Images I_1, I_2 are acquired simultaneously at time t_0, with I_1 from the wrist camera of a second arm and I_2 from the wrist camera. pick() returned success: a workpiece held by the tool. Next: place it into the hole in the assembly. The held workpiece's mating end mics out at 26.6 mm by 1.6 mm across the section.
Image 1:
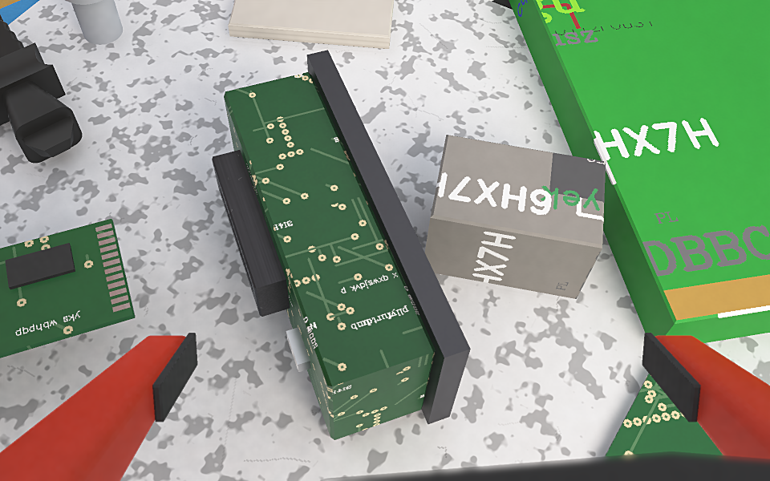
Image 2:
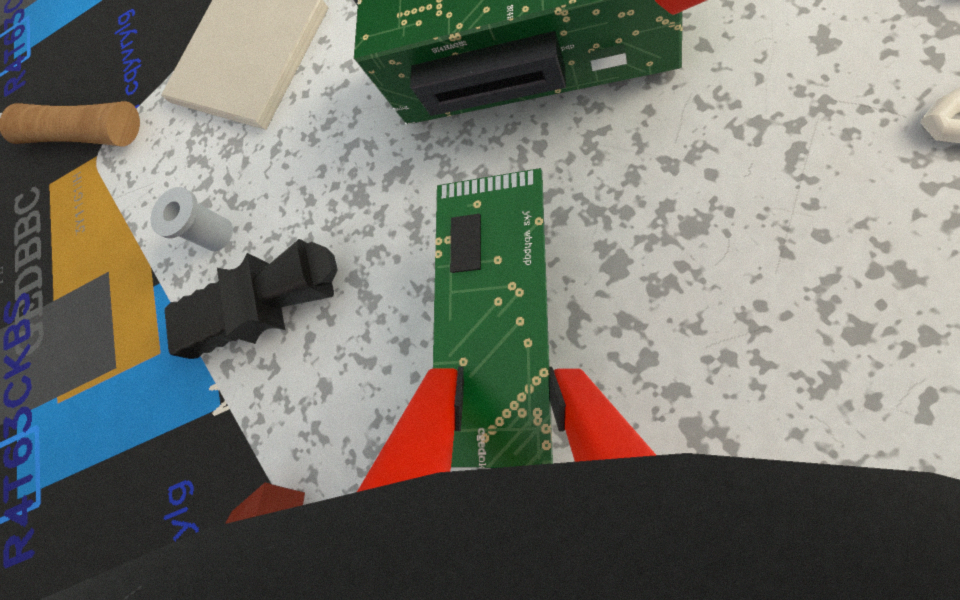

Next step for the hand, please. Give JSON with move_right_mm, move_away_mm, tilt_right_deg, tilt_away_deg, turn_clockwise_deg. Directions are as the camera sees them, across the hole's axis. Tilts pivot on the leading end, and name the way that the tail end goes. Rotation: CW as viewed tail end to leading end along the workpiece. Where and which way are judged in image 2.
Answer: {"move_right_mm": 0.1, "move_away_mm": 0.0, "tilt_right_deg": 0, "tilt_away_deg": 0, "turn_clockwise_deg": 0}
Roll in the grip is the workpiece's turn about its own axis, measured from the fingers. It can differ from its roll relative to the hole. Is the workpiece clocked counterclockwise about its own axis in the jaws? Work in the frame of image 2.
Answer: Yes
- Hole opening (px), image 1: (235, 235)
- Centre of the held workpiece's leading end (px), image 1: (123, 266)
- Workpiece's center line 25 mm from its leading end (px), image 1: (6, 299)
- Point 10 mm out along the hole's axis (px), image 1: (192, 247)
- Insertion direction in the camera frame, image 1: [0.93, -0.28, 0.23]
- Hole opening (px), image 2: (488, 88)
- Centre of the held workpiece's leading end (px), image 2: (488, 177)
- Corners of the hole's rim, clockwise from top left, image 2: (434, 95), (541, 71), (544, 81), (439, 103)
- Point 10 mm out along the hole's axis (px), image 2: (488, 122)
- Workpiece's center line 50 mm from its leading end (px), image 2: (489, 382)
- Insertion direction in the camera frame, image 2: [0.00, -0.96, 0.28]
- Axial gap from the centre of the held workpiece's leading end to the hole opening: 0.026 m
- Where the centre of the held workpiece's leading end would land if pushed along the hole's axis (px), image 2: (487, 88)
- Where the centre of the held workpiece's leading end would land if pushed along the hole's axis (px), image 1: (235, 235)
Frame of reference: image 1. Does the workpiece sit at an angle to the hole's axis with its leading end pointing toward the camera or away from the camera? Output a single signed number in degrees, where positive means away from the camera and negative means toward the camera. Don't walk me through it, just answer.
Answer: 0
